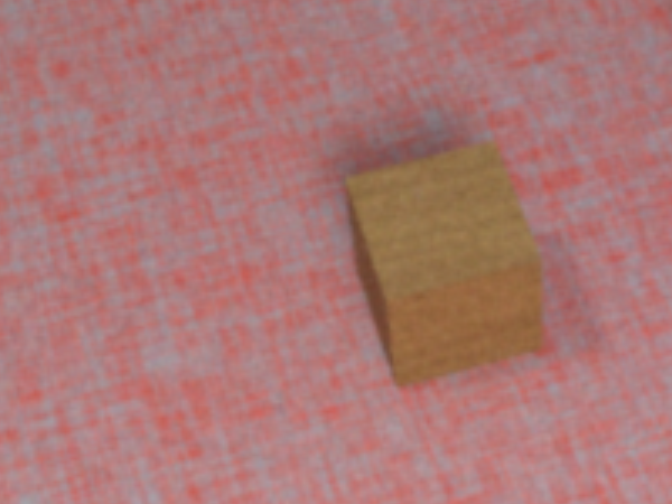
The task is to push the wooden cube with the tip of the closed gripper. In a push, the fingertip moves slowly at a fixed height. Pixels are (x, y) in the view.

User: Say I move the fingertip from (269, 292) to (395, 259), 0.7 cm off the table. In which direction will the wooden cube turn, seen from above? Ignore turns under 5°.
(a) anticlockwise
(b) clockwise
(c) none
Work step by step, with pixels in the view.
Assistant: In the view, it goes mostly right.
The center of mass is at (445, 265). Projected to the push's height, it's at (446, 291).
The push's line passes above the center of mass.
Pushing right, above the center of mass, turns it clockwise.
Answer: b
